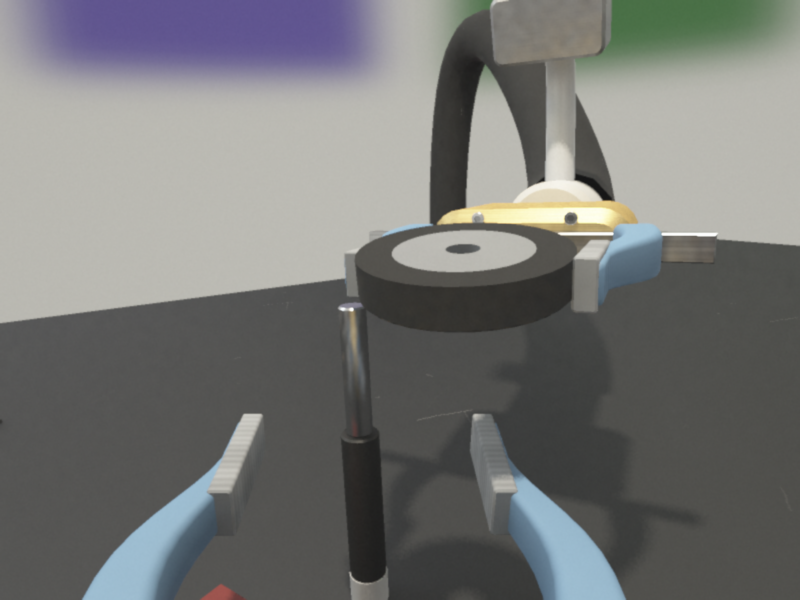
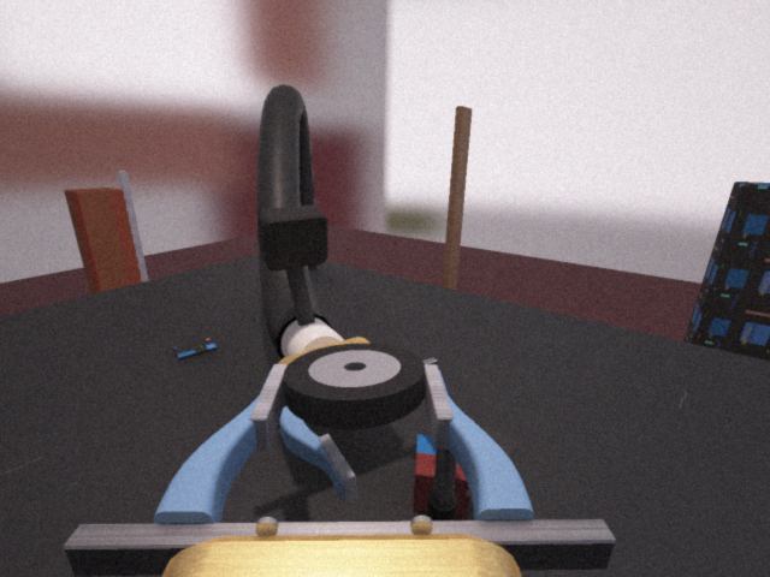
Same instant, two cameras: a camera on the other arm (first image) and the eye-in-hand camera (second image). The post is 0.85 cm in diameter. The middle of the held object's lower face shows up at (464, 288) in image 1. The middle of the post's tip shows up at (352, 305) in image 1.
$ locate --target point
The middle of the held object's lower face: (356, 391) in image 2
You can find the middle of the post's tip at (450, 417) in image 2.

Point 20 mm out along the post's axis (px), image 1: (348, 239)
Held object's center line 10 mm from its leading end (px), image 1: (463, 251)
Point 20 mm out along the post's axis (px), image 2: (454, 374)
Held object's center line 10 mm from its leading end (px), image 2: (355, 368)
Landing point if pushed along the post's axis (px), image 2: (356, 408)
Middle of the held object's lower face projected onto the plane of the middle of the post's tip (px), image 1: (464, 319)

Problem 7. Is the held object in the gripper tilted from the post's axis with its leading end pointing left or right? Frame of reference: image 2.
Right

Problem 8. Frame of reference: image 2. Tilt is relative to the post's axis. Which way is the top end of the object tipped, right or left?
It's tipped left.

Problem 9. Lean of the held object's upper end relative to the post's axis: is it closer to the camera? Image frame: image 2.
No

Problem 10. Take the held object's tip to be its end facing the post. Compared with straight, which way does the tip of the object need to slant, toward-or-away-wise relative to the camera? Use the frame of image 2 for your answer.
Away from the camera
